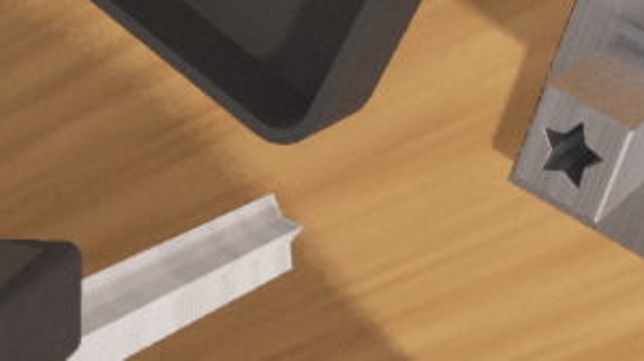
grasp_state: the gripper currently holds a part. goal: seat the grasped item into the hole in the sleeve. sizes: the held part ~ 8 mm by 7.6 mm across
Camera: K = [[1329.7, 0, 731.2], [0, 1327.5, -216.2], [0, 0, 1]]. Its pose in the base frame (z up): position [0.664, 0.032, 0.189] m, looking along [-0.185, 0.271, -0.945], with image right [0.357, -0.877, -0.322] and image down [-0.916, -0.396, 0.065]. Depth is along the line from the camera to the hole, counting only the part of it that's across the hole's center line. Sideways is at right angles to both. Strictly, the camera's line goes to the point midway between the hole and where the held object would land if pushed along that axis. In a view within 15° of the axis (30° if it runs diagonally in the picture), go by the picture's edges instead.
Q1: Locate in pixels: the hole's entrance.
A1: (569, 154)
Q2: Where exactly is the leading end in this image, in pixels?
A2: (272, 232)
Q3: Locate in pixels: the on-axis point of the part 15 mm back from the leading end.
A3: (161, 287)
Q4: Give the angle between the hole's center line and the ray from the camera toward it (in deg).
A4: 32
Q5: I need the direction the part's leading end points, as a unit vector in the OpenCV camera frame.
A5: [0.38, -0.03, 0.92]
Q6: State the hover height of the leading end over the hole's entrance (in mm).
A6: 43
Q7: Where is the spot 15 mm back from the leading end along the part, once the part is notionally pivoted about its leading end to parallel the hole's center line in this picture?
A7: (169, 293)
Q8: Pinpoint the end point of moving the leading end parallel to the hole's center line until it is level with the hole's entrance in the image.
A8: (478, 110)
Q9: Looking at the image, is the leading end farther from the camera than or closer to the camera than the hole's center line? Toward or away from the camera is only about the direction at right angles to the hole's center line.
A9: farther
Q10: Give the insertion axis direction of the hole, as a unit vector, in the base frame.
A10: [0.00, 0.00, -1.00]
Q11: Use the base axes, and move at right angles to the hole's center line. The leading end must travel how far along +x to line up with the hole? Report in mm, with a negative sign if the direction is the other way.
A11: 1
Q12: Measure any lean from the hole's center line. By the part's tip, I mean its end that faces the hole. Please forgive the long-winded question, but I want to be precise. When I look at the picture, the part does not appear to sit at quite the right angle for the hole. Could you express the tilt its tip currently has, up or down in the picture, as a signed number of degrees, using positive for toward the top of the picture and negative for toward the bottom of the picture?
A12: -3°
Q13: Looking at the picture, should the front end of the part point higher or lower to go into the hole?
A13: higher
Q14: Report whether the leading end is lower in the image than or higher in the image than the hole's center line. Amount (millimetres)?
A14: 12 mm higher
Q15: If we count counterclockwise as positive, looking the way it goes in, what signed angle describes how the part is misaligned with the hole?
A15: 22°
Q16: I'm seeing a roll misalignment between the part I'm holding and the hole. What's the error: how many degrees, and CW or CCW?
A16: 22° CCW
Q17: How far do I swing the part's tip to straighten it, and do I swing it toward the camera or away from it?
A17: 2°, away from the camera
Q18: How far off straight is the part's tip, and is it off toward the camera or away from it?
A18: 2°, toward the camera
